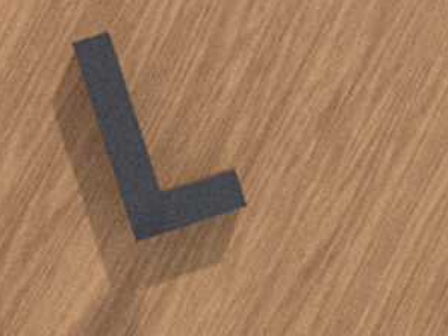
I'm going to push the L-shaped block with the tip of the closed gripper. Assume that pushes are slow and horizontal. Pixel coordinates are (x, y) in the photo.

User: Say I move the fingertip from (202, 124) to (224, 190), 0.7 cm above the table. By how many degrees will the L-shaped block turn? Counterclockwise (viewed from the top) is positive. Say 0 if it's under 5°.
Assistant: -15
